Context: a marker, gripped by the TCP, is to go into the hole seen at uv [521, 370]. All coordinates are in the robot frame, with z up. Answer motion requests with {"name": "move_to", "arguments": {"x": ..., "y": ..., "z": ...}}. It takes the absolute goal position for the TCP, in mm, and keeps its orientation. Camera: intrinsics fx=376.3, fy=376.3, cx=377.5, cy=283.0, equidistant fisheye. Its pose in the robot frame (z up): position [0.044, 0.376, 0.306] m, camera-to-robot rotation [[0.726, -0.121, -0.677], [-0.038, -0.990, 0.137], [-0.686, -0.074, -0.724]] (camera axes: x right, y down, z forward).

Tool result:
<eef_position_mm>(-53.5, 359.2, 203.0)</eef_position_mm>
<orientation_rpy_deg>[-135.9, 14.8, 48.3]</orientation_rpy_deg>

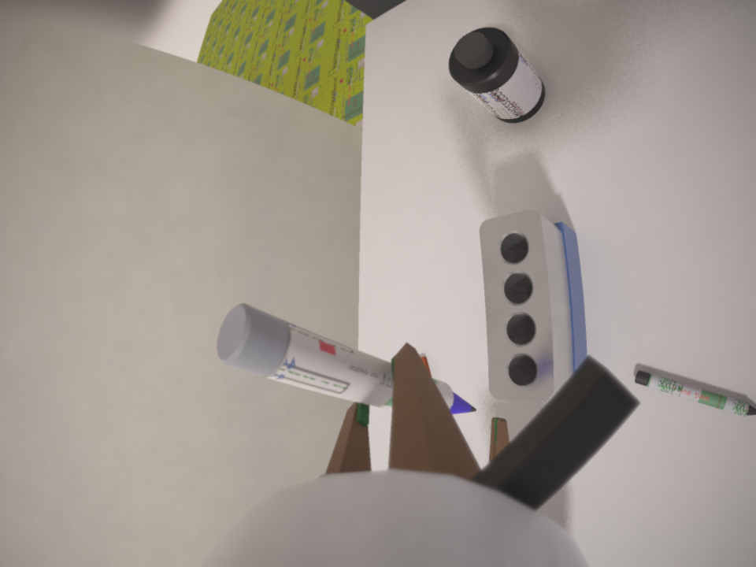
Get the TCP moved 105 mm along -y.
{"name": "move_to", "arguments": {"x": -53.5, "y": 254.2, "z": 203.0}}
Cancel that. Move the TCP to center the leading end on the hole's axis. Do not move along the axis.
{"name": "move_to", "arguments": {"x": -42.6, "y": 375.4, "z": 203.0}}
